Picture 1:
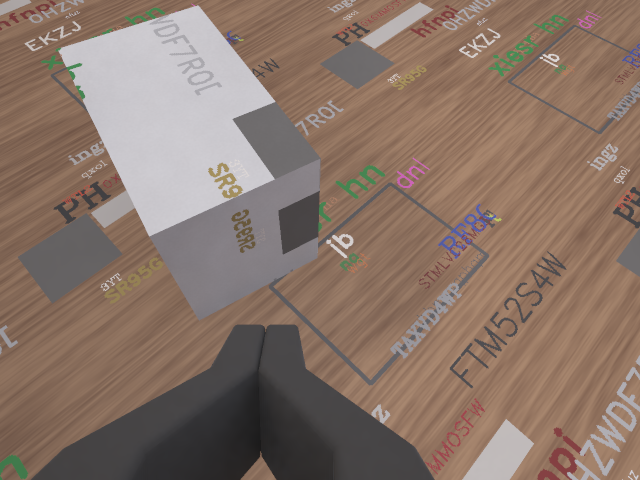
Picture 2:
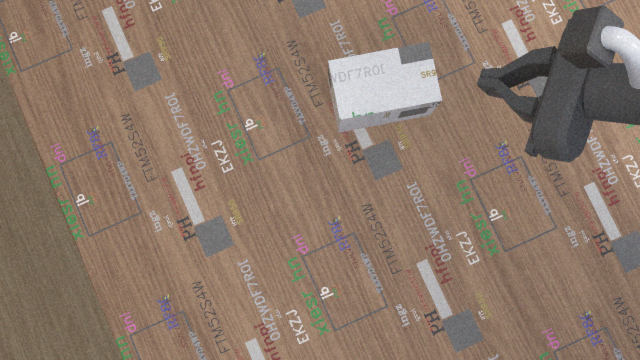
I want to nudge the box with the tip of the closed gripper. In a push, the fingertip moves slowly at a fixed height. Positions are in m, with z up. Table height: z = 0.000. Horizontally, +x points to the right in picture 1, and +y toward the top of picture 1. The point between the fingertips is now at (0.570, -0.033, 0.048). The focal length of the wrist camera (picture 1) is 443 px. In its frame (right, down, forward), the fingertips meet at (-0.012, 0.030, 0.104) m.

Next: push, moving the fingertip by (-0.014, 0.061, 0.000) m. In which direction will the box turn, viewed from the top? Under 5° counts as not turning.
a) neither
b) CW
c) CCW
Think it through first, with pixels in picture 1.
The push goes from (266, 367) to (234, 167).
In picture 1, it goes mostly up.
The center of mass is at (198, 162). Projected to the push's height, it's at (186, 123).
The push's line passes right of the center of mass.
Pushing up, right of the center of mass, turns it counterclockwise.
Answer: c

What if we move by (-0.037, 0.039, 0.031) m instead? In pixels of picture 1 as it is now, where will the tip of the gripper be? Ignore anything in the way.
(98, 150)

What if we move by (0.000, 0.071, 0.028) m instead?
(274, 70)

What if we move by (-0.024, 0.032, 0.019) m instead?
(167, 209)

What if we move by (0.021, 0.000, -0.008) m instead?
(354, 376)

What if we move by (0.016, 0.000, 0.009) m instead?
(335, 357)

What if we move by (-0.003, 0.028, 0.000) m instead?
(260, 262)
